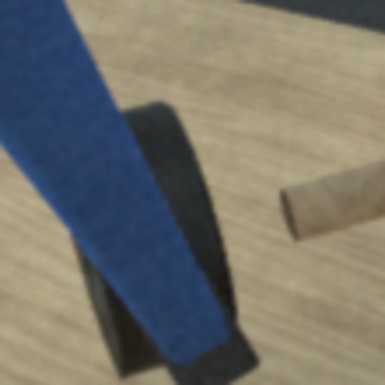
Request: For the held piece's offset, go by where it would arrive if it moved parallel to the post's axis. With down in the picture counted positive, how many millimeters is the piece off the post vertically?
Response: -2 mm
